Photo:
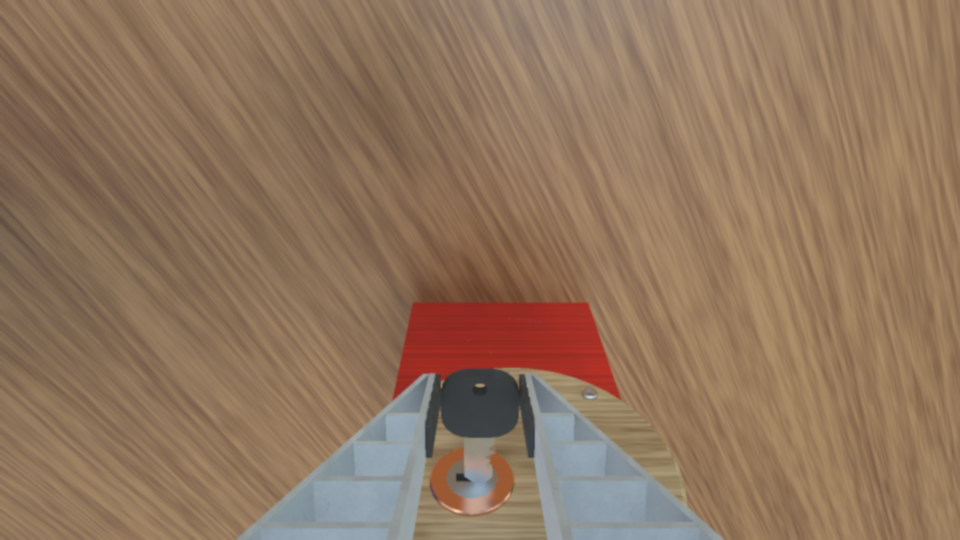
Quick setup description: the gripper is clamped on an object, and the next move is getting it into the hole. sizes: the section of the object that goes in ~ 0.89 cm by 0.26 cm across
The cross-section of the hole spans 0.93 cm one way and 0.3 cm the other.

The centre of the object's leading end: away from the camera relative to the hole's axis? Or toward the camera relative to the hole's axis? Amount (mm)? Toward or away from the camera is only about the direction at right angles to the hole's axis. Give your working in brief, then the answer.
Tip at (480, 480), hole at (472, 477)
Gap along the axis ≈ 0.2 mm
Pushed straight in, it lands at (480, 480)
Its miss has a component of 3.2 px toward the camera
Scale that way ≈ 2.73 px/mm
Offset = 3.2 / 2.73 = 1.2 mm
Answer: Toward, 1.2 mm
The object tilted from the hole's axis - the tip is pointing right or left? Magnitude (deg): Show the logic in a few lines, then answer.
Tip at (480, 480)
30 mm back along its center line: (479, 399)
If it were straight, that would be at (480, 399)
The difference has a component of 0.0 px left
At about 3.78 px/mm, that's 0.0 / 3.78 = 0.0 mm
Its back end leans asin(0.0 / 30) = 0° that way
Answer: 0°
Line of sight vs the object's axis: 42°
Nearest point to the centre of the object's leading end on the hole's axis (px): (472, 476)
